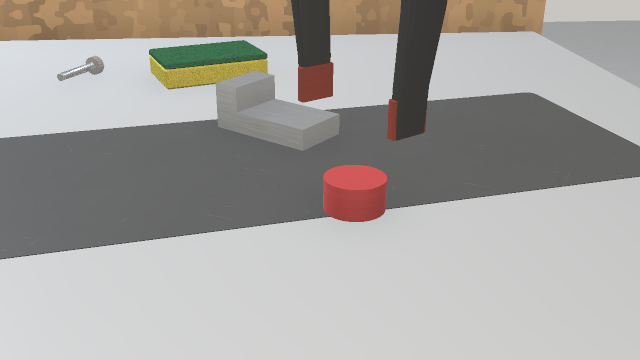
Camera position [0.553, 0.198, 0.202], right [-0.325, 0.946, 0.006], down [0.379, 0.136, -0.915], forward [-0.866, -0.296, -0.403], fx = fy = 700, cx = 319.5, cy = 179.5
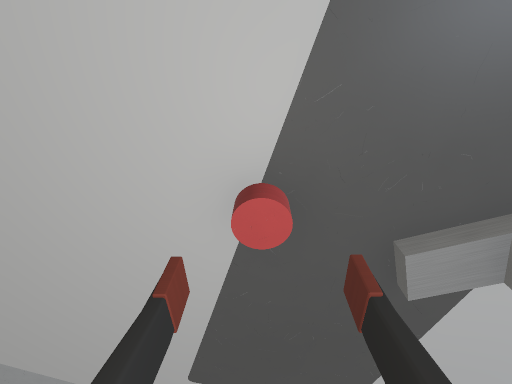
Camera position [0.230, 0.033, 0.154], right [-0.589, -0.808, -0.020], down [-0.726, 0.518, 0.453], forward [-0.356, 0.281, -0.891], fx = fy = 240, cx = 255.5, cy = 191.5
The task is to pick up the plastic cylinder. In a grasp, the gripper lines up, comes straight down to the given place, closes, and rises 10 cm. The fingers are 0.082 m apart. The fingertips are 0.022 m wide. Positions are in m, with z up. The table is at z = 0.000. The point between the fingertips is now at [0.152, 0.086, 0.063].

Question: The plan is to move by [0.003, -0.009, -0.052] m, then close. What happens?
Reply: It's held firmly, and lifts cleanly.

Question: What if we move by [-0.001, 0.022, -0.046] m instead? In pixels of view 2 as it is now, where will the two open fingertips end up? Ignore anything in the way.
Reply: [183, 239] and [297, 237]

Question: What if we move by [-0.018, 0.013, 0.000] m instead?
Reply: [191, 303] and [339, 302]

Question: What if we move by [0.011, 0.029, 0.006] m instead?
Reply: [127, 294] and [287, 293]

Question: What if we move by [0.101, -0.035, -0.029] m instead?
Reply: [103, 49] and [291, 42]

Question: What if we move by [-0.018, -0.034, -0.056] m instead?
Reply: [261, 210] and [377, 208]

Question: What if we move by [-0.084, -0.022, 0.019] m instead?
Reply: [311, 375] and [465, 376]

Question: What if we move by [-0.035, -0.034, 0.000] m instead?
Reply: [279, 287] and [437, 286]

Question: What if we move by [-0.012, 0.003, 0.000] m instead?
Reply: [198, 290] and [351, 289]
